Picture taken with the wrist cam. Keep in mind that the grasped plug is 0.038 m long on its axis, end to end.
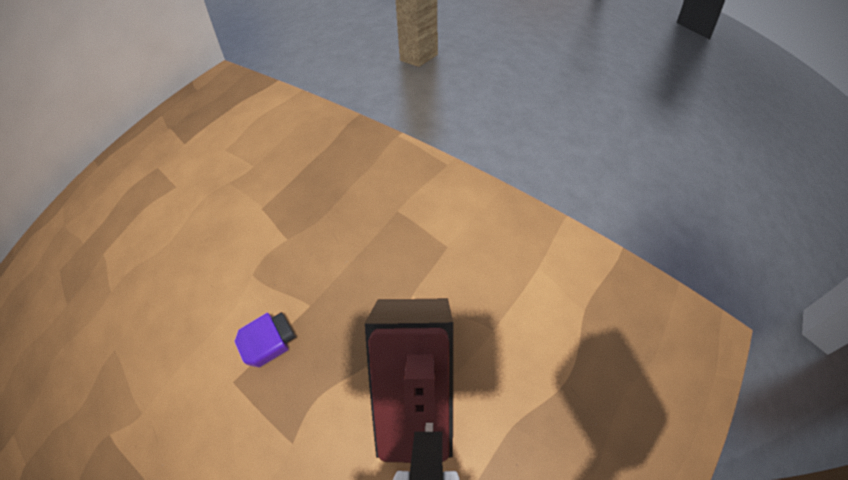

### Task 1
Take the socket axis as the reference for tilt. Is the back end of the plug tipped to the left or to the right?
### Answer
left
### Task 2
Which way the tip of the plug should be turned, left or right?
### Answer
It should be turned to the left.
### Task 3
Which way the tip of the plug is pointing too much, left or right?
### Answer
It points too much to the right.
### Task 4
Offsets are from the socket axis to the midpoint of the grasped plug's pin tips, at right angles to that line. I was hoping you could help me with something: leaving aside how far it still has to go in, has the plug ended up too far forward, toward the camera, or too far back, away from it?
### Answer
back
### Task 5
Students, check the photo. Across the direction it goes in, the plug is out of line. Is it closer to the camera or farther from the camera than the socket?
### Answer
Farther
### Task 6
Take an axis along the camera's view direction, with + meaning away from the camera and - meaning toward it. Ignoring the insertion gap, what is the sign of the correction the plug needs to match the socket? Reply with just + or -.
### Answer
-
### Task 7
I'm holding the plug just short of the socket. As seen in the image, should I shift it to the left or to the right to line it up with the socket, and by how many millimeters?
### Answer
To the left, 4.0 mm
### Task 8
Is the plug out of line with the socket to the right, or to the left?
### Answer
right
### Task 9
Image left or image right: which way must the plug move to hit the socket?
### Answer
Image left
